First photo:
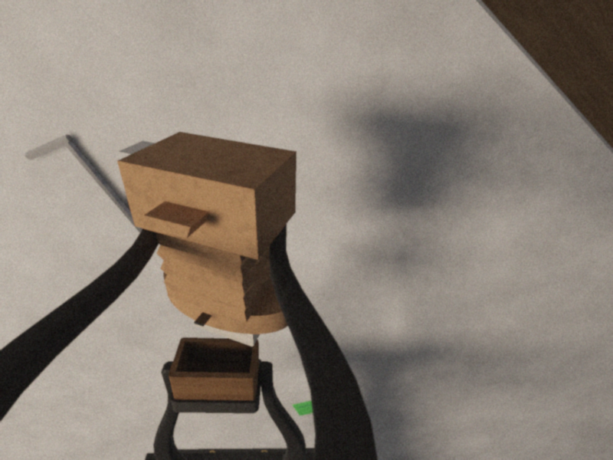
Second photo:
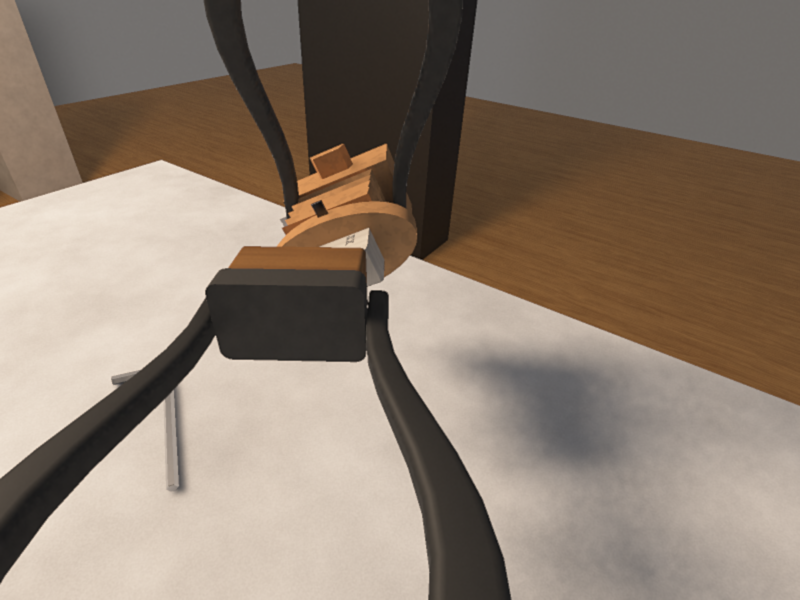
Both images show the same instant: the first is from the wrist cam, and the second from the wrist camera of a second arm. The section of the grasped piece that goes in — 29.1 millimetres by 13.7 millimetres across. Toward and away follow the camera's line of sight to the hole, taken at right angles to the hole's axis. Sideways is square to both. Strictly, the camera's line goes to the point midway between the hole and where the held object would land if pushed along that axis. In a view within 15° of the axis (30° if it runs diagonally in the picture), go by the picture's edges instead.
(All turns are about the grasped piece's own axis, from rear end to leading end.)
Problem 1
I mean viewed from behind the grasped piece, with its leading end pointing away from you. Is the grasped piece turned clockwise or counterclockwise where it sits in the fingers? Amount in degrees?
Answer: 22.2° clockwise

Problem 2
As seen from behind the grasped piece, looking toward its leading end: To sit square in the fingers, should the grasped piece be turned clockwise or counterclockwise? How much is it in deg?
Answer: 22.2° counterclockwise

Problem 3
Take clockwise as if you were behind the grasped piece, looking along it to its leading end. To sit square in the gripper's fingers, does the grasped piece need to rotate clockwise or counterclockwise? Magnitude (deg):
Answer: 22.2° counterclockwise

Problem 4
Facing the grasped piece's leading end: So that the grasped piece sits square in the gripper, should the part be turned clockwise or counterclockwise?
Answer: Clockwise
